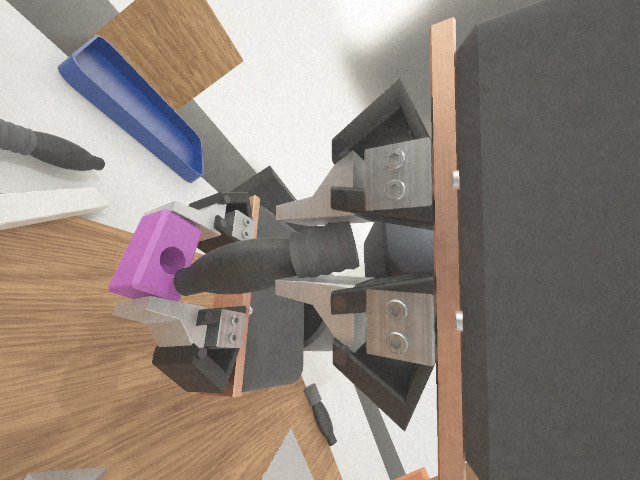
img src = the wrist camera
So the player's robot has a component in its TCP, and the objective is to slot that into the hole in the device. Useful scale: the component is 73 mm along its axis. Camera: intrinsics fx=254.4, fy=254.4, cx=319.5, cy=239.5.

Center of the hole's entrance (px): [173, 260]
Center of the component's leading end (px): [183, 282]
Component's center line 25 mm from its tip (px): [237, 269]
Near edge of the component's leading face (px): [174, 284]
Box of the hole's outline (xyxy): [160, 247, 186, 274]
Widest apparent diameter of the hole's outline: 28 px
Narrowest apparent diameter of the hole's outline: 25 px
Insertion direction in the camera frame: [-0.91, 0.19, 0.37]
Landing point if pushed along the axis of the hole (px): [177, 283]
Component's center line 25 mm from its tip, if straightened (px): [230, 274]
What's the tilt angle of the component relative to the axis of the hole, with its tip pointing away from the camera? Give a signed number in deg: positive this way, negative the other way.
-11
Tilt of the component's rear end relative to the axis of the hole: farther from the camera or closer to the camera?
Farther
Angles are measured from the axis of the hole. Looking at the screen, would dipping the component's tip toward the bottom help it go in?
No
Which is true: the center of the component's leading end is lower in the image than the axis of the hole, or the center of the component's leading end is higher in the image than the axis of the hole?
Lower
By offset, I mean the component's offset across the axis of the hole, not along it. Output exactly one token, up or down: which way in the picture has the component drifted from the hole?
down
